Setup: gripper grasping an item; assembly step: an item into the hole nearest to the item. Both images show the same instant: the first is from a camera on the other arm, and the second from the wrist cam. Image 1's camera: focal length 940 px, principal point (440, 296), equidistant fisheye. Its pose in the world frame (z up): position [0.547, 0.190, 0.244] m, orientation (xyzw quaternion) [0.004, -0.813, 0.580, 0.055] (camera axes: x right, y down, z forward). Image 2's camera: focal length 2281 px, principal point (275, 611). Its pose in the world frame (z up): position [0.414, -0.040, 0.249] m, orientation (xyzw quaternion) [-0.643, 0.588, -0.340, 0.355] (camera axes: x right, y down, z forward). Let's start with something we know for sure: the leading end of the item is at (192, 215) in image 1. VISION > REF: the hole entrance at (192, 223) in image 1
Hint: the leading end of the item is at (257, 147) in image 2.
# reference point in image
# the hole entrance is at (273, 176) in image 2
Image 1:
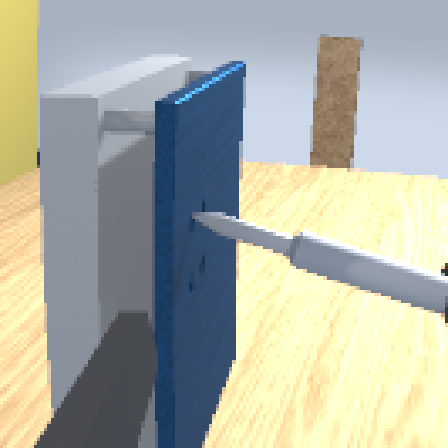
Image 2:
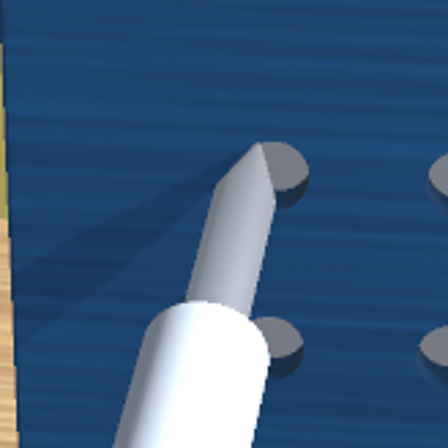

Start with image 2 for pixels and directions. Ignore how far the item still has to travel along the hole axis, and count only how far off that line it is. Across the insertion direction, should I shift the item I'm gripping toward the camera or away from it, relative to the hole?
I should shift it away from the camera.
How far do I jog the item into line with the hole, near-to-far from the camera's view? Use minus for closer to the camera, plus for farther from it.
+2 mm
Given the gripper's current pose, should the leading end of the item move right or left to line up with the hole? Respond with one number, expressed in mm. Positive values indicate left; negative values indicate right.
-2
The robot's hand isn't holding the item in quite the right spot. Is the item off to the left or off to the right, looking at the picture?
It's off to the left.
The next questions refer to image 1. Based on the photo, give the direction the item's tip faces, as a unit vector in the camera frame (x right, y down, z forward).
[-0.95, -0.30, -0.11]
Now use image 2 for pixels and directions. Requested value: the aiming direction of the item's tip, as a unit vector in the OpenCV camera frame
[0.13, -0.70, 0.71]
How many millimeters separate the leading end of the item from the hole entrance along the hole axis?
0 mm
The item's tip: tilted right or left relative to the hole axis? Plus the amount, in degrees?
0 degrees
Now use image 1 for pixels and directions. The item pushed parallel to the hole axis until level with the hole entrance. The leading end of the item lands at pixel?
(191, 215)
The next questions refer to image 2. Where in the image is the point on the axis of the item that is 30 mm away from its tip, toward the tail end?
(199, 380)
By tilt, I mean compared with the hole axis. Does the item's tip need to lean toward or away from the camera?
It needs to lean away from the camera.
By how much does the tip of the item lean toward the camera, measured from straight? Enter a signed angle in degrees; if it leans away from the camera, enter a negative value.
14°
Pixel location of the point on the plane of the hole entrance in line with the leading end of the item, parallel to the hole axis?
(257, 146)
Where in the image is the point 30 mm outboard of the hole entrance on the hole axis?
(239, 327)
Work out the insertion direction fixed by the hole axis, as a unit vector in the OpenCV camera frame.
[0.08, -0.51, 0.85]
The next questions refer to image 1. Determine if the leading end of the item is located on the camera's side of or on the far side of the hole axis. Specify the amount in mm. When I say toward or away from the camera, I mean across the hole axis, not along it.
camera's side, 2 mm
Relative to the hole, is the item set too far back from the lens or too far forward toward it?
Too far forward toward the lens, 2 mm.
